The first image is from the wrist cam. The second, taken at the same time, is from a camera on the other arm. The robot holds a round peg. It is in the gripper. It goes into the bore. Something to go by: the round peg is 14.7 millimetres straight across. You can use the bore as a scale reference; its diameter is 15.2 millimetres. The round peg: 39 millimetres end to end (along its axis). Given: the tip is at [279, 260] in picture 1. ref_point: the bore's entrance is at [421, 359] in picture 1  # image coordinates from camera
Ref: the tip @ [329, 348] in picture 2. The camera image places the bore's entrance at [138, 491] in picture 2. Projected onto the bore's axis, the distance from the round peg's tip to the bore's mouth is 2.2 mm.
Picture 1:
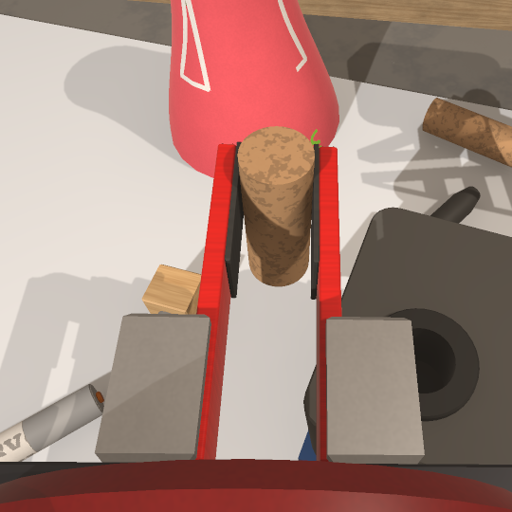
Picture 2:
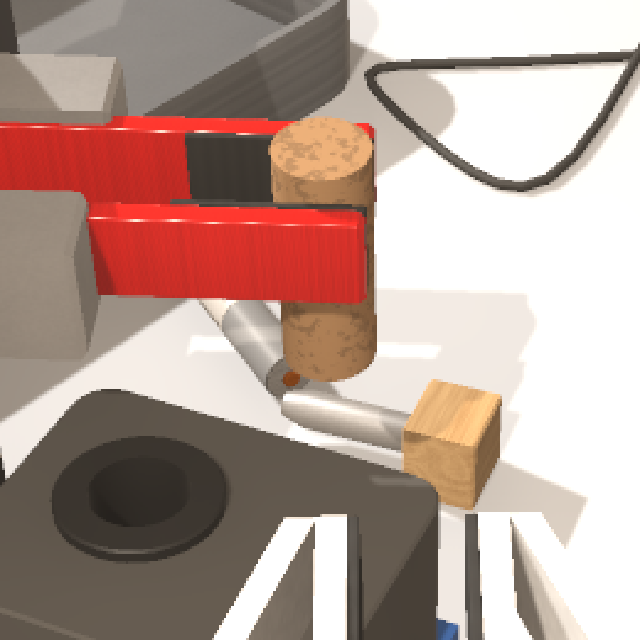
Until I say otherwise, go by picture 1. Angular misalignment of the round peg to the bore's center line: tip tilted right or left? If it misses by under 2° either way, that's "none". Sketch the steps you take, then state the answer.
Tip at [279, 260]
30 mm back along its center line: [277, 184]
If it were straight, that would be at [264, 183]
The difference has a component of 12.8 px right
At about 4.9 px/mm, that's 12.8 / 4.9 = 2.6 mm
Its tail end leans asin(2.6 / 30) = 5° that way, so its tip points left
Answer: left
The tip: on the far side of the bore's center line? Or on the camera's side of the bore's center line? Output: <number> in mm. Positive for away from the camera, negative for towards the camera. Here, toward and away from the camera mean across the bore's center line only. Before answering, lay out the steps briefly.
Picture 1: tip at [279, 260], bore at [421, 359]
Picture 2: tip at [329, 348], bore at [138, 491]
Let g be the gap along the axis, d the offset away from picture 1's camera, and s the offset to the right in picture 1
s ≈ -32.5 mm
In picture 1 it looks 13.4 mm out along the axis: 0.39 g + 0.88 d + 0.28 s = 13.4
In picture 2 it looks 18.8 mm out along the axis: 0.74 g - 0.16 d - 0.65 s = 18.8
Solving: g = 2.2 mm, d = 24.6 mm
Answer: +24.6
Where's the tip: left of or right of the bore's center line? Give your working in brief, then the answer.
Tip at [279, 260], bore at [421, 359]
Gap along the axis ≈ 2.2 mm
Pushed straight in, it lands at [279, 264]
Its miss has a component of 139.0 px left
Scale that way ≈ 4.27 px/mm
Offset = 139.0 / 4.27 = 32.6 mm
Answer: left
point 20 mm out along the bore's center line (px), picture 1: [430, 320]
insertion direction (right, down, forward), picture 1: [0.04, 0.58, 0.81]
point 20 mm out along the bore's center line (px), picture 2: [127, 385]
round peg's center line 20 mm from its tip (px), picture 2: [325, 251]
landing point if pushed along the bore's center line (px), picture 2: [330, 360]
